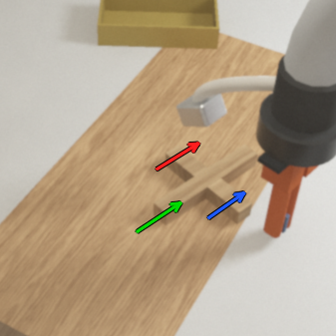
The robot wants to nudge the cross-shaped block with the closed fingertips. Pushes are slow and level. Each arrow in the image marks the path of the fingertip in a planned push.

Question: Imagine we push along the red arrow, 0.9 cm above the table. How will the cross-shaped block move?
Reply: It slides, and turns clockwise by about 45° (seen from above).
